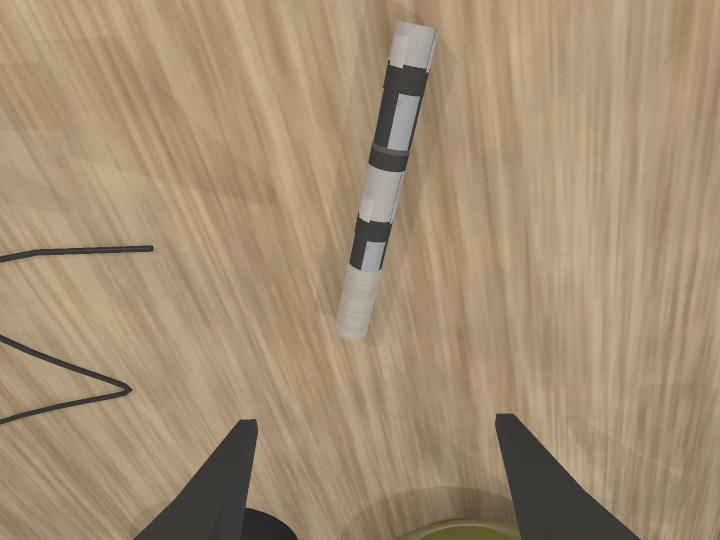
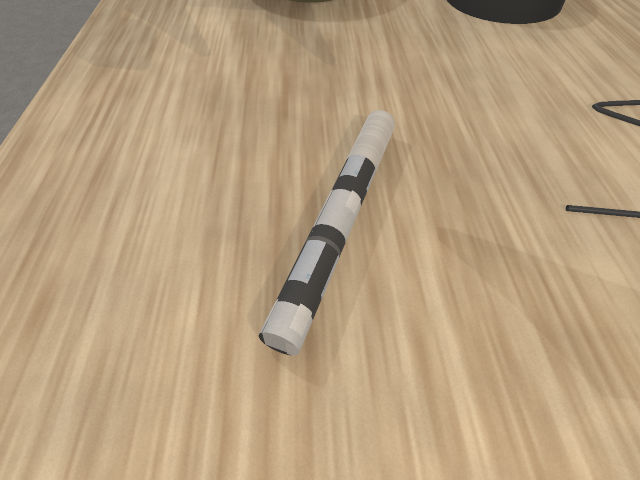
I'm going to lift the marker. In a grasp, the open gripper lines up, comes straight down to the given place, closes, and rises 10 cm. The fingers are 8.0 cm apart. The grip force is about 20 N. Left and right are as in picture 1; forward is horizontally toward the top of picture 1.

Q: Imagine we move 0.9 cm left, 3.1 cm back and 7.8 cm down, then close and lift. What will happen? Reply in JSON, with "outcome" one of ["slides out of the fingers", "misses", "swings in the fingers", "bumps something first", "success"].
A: {"outcome": "misses"}
